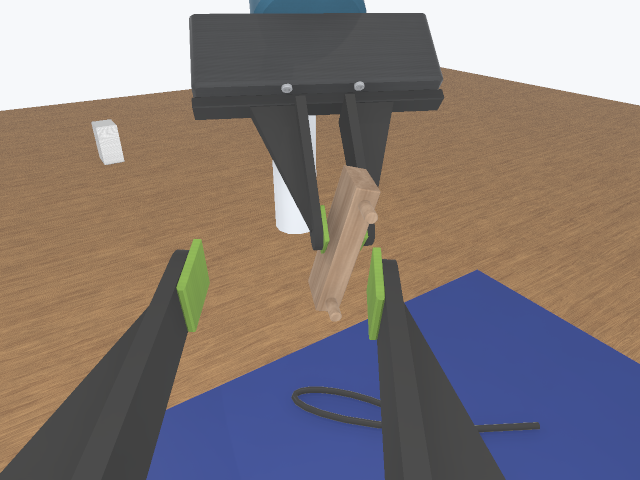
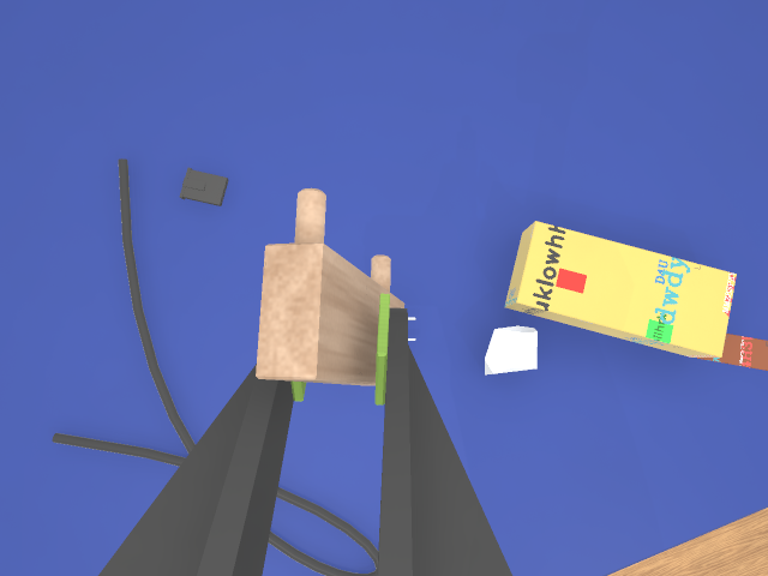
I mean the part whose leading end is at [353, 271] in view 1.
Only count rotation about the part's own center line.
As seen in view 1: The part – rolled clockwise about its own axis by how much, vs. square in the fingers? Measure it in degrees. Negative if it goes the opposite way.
+15

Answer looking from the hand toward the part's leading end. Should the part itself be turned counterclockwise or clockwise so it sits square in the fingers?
Clockwise

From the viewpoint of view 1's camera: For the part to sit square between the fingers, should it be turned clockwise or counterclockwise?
Counterclockwise

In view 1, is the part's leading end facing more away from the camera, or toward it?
Toward
